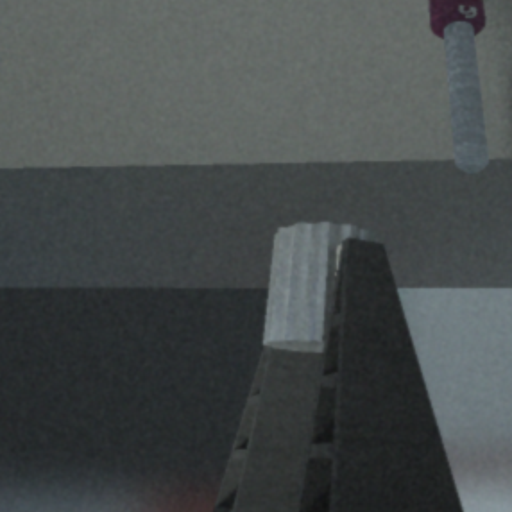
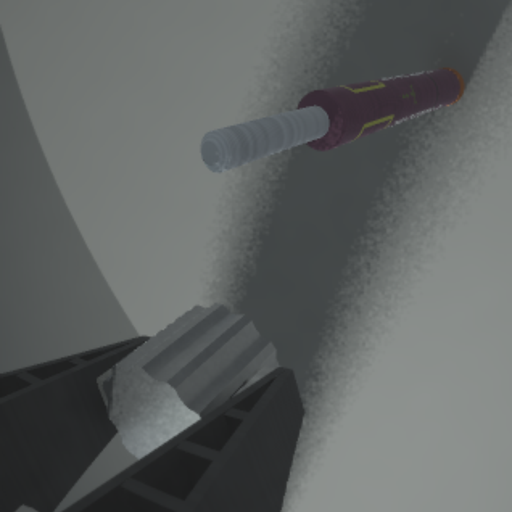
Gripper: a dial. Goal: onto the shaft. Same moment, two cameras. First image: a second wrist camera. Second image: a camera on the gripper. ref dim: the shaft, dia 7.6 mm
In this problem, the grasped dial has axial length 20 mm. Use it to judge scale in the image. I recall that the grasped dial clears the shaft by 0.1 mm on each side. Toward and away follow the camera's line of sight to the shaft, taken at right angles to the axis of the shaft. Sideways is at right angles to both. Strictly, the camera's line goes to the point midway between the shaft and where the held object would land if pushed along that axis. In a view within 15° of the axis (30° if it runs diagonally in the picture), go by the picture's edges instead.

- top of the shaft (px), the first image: (472, 169)
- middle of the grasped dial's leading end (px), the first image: (327, 237)
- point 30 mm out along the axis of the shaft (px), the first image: (486, 310)
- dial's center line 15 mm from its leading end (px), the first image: (322, 316)
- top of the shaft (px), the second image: (209, 153)
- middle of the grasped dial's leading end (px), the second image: (231, 364)
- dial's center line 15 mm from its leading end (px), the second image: (180, 414)
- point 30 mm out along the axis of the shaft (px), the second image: (84, 195)
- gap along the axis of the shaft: 17.4 mm
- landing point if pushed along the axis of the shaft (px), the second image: (284, 318)
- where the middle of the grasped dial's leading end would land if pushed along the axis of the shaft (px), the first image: (330, 159)

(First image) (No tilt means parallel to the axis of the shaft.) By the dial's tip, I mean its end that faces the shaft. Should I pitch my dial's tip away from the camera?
Yes.

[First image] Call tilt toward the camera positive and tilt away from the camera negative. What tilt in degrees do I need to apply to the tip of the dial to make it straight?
-3.2°

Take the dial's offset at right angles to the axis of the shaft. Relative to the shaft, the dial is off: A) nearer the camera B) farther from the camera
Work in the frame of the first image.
A

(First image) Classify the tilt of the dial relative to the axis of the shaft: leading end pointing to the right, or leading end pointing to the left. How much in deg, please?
1.3° right
